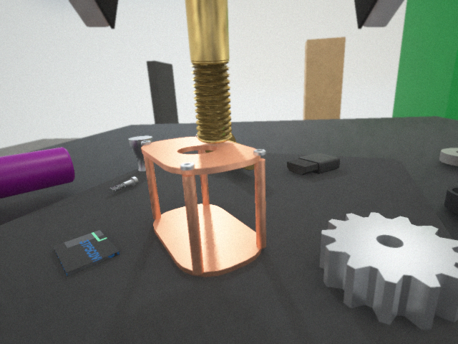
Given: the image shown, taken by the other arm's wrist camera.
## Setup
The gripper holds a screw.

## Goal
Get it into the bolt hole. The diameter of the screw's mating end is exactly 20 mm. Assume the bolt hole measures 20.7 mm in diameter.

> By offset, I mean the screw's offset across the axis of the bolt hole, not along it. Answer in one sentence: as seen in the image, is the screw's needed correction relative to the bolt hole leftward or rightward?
Its needed correction is leftward.

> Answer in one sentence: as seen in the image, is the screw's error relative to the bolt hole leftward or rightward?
Its error is rightward.

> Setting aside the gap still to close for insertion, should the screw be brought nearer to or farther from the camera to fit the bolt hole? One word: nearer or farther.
nearer

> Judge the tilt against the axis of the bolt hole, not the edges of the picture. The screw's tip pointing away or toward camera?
away
